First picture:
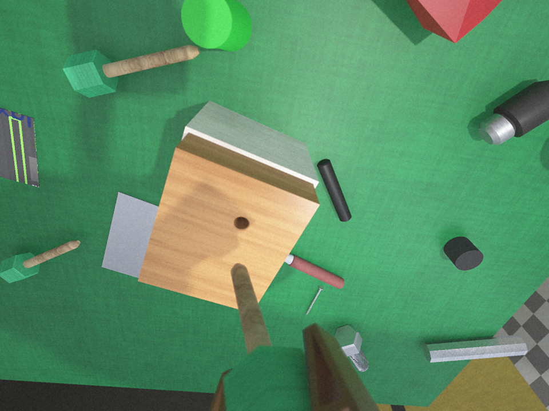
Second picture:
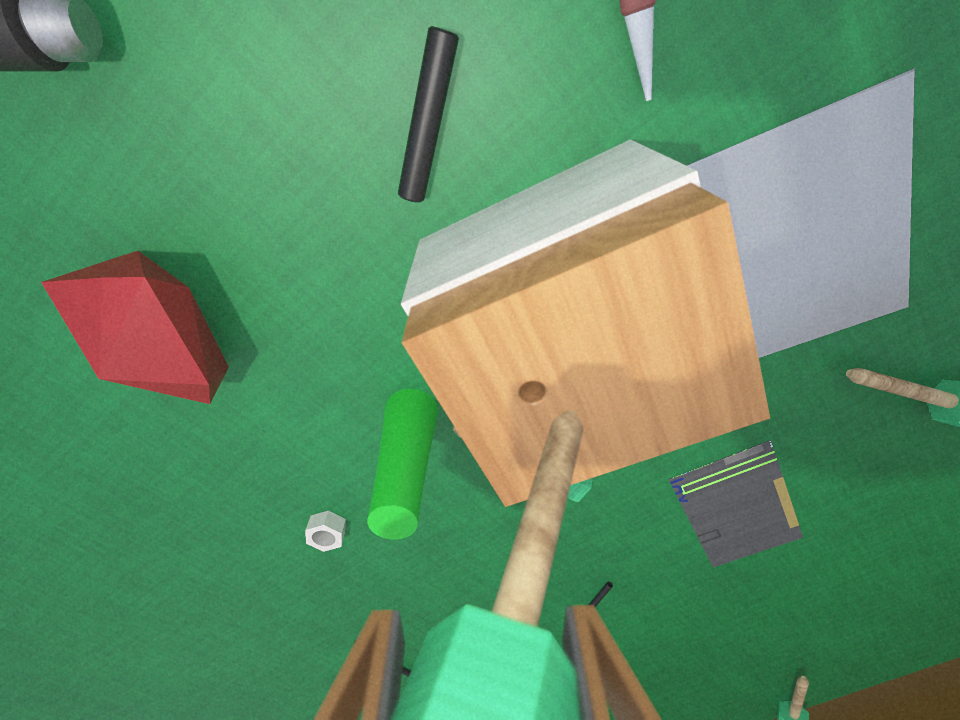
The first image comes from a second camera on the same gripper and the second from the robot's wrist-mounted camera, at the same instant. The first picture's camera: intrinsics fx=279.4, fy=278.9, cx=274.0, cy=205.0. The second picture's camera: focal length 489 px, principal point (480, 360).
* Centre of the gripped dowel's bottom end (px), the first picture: (237, 266)
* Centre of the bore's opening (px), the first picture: (241, 223)
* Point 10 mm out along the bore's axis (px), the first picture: (239, 236)
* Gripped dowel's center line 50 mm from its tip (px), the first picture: (262, 359)
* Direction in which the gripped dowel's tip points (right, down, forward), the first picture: [-0.25, -0.29, 0.92]
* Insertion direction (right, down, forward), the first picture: [-0.02, -0.52, 0.86]
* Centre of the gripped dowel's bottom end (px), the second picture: (570, 416)
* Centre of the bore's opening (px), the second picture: (532, 393)
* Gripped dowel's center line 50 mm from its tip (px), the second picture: (514, 617)
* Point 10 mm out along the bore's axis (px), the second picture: (536, 415)
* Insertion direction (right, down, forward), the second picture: [-0.02, -0.52, 0.86]
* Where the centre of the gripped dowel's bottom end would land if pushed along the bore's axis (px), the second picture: (557, 371)
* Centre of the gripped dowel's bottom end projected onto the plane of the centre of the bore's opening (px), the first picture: (241, 239)
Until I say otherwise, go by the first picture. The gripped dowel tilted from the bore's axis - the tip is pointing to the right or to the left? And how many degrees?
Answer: Left, 11 deg
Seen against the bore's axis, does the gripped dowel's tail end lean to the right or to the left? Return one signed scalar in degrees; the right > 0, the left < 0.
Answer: 11
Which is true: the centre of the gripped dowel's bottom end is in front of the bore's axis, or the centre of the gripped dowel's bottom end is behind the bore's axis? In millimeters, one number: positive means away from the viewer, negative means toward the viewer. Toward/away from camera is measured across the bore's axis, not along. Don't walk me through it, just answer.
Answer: 9
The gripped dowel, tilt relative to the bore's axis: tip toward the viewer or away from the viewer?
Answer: Away
